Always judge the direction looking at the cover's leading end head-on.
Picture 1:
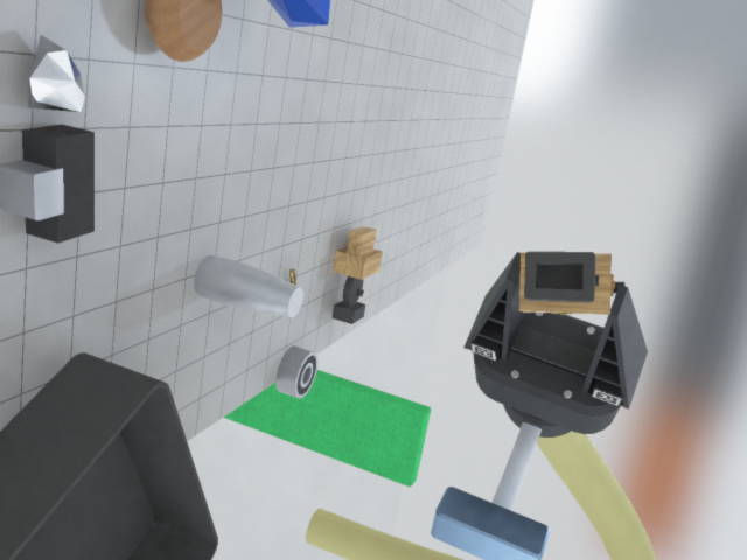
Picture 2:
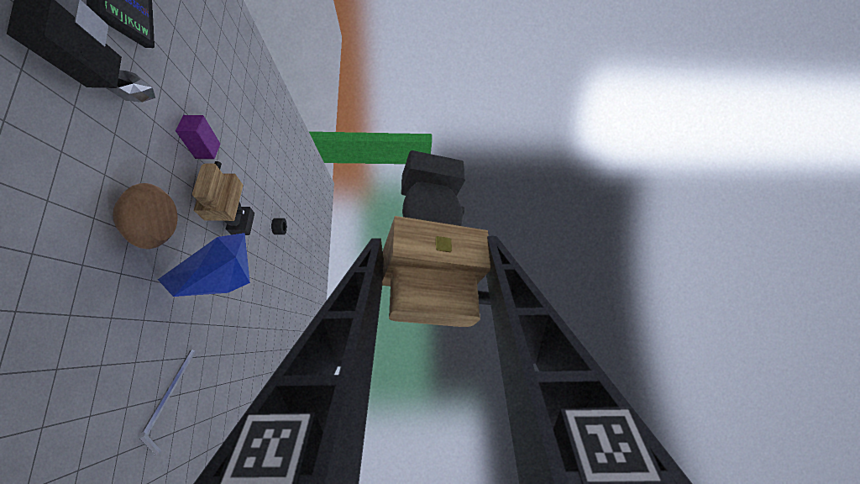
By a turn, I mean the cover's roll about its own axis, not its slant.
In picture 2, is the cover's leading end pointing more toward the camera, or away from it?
away
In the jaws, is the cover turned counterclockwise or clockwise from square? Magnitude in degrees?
counterclockwise, 17.2°
